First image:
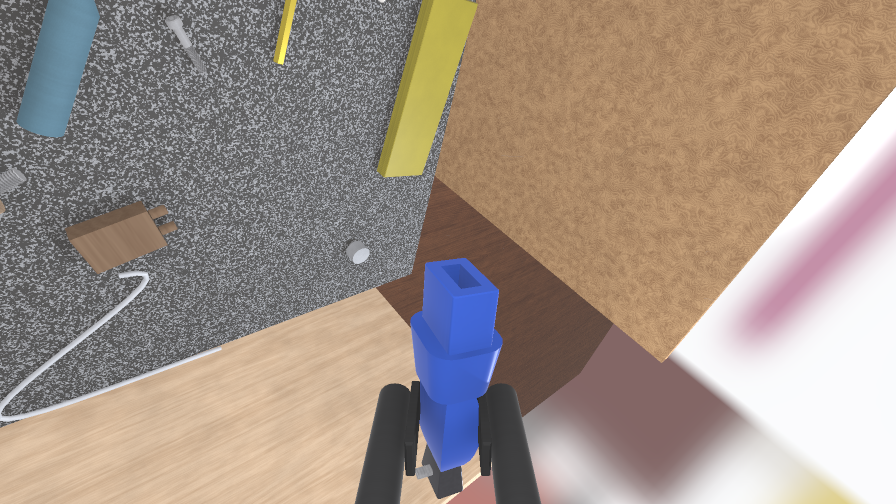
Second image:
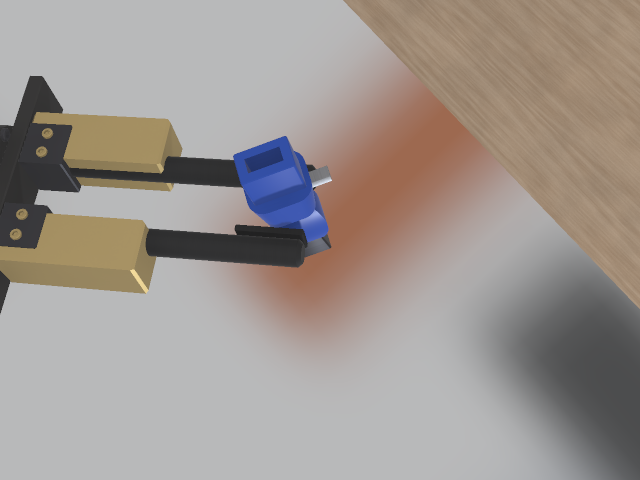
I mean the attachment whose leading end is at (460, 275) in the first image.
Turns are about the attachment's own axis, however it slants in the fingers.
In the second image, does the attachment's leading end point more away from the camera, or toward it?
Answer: toward
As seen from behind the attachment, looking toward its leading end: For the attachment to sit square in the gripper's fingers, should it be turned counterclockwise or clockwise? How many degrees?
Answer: counterclockwise, 23.6 degrees
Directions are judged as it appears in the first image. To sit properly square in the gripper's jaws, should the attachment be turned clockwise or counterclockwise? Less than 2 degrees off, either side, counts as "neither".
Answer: clockwise
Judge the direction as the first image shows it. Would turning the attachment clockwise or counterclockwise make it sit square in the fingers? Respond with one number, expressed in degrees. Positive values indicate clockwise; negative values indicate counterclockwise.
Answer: 23.6
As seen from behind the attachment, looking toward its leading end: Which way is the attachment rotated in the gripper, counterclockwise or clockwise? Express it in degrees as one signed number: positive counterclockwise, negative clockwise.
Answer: -23.6
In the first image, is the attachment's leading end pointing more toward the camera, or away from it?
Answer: toward
